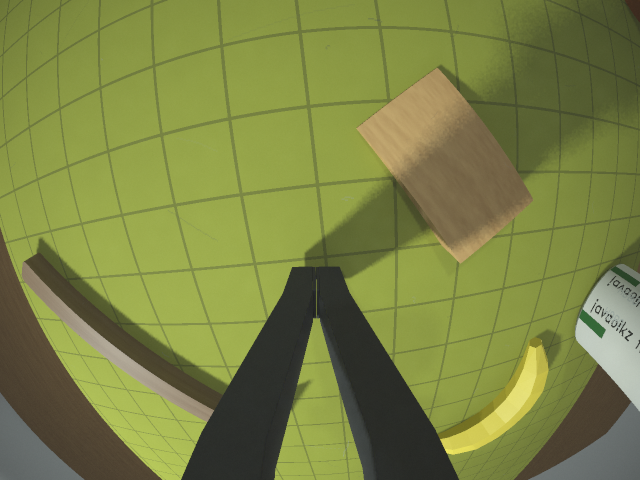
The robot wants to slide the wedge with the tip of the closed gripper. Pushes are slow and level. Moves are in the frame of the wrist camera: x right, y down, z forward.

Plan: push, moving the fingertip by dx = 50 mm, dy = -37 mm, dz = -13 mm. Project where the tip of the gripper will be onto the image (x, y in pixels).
[433, 193]

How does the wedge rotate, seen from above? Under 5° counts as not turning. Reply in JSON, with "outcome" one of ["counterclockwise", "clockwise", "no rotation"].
{"outcome": "no rotation"}

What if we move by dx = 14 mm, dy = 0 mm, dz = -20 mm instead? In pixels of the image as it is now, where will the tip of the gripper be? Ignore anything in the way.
[351, 287]

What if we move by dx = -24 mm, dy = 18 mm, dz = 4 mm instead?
[264, 315]

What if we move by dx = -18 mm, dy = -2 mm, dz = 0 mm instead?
[276, 274]
